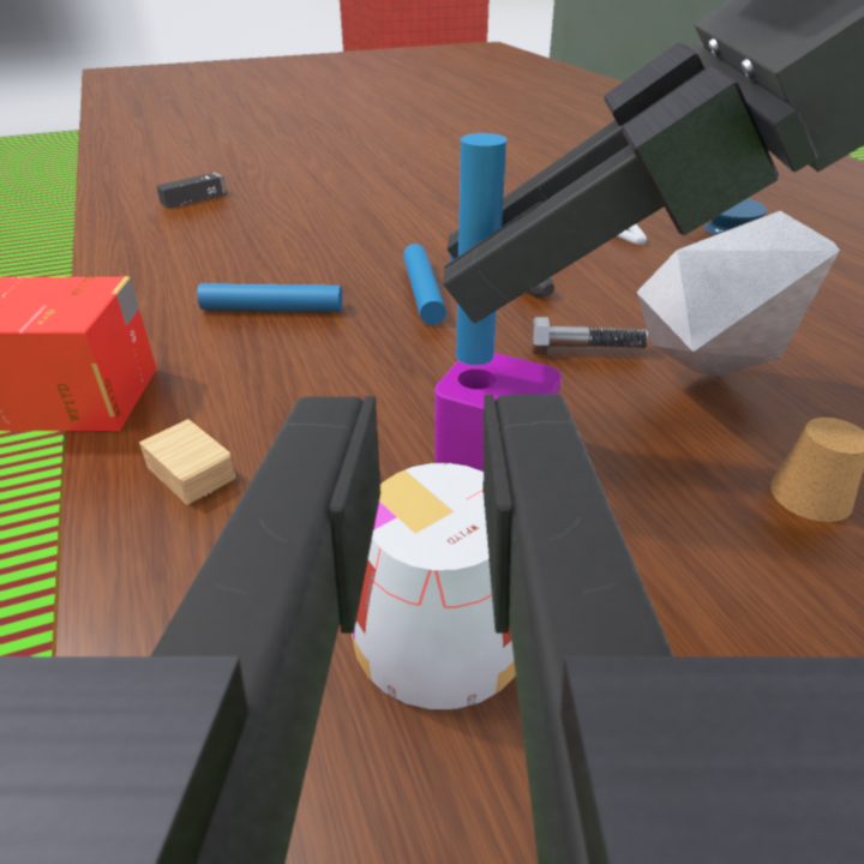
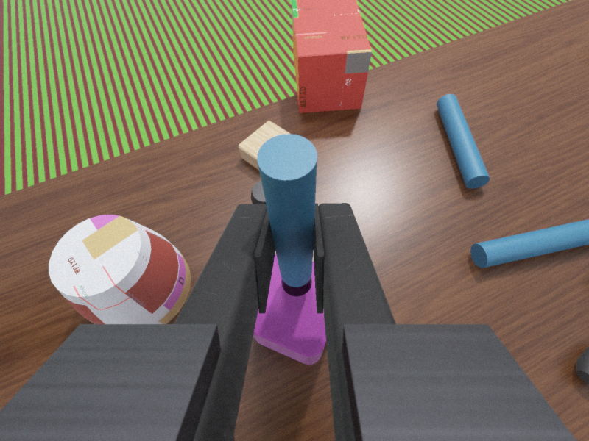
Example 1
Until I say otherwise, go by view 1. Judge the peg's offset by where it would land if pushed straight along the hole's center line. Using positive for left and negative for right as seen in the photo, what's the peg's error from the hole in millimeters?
+1 mm
